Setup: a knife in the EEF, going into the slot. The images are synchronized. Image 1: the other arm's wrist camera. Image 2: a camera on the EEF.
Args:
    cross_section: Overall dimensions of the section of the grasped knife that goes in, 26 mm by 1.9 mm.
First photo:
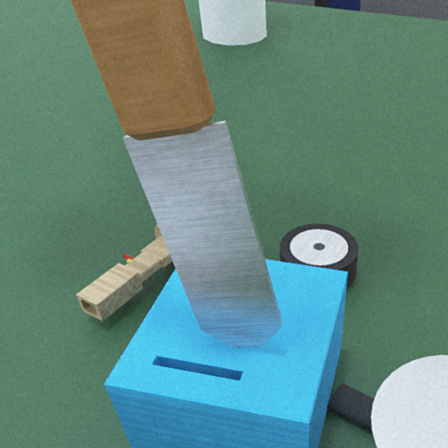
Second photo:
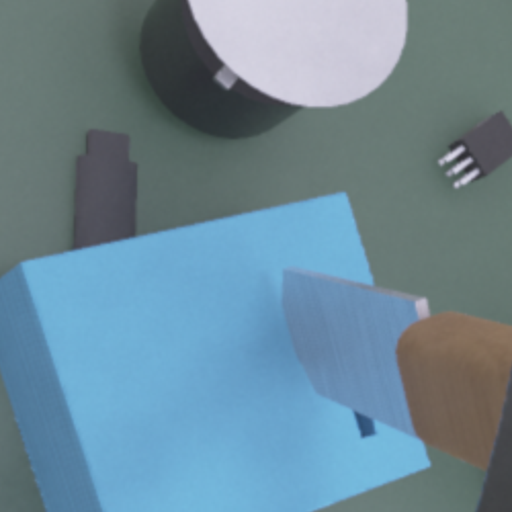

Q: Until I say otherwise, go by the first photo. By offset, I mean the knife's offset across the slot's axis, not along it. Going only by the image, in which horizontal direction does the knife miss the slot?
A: Rightward
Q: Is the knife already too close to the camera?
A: No
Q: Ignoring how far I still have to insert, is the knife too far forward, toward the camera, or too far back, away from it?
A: It's too far back.
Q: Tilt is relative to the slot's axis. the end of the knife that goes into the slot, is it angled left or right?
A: right
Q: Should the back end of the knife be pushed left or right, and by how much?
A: Right, 10°
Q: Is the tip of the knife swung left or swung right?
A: It's swung right.
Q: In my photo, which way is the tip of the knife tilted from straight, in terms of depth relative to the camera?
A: Toward the camera
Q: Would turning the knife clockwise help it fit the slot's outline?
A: Yes.
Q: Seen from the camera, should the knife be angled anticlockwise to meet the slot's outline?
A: No
